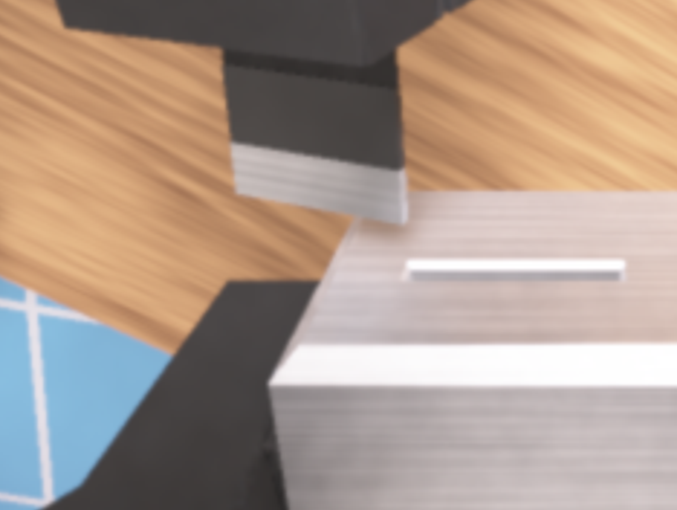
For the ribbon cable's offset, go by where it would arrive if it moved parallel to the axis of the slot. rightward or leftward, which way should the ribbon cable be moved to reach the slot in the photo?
rightward
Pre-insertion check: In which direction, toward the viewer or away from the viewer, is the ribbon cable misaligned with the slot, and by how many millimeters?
Away from the viewer, 7.1 mm
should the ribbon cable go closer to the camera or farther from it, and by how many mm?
closer to the camera, 7.1 mm
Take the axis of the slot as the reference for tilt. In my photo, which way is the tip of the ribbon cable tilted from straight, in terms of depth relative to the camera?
Toward the camera
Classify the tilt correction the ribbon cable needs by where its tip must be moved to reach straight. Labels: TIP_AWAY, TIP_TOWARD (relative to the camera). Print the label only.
TIP_AWAY
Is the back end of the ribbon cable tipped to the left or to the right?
right
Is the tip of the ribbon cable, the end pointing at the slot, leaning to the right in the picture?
No
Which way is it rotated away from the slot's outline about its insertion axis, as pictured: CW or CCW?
CW
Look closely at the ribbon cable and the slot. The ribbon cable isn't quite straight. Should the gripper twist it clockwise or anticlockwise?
anticlockwise
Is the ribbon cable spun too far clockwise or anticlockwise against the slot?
clockwise
